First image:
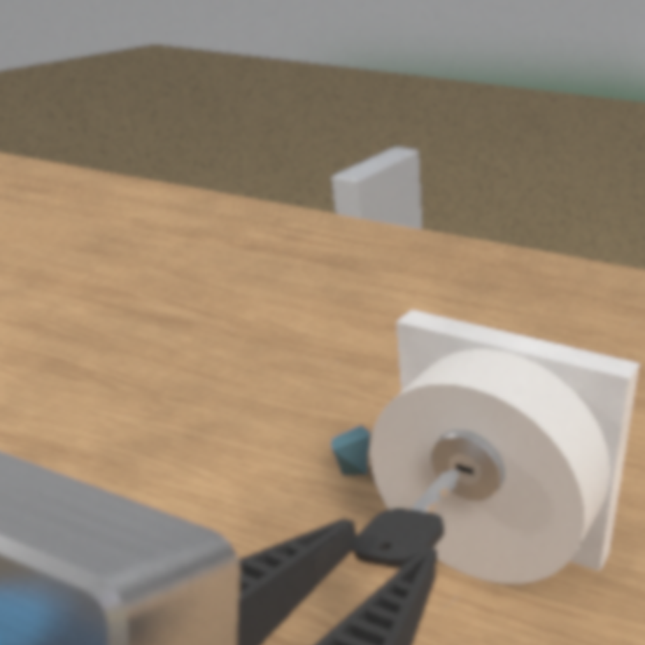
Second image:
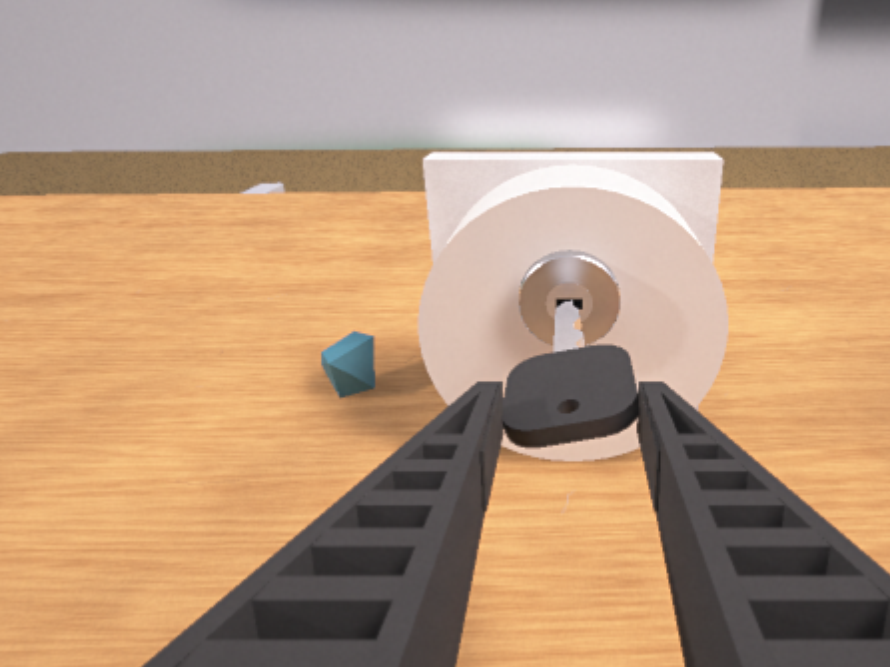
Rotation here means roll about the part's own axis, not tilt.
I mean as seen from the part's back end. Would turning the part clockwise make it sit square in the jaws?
yes
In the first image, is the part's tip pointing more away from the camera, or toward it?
away
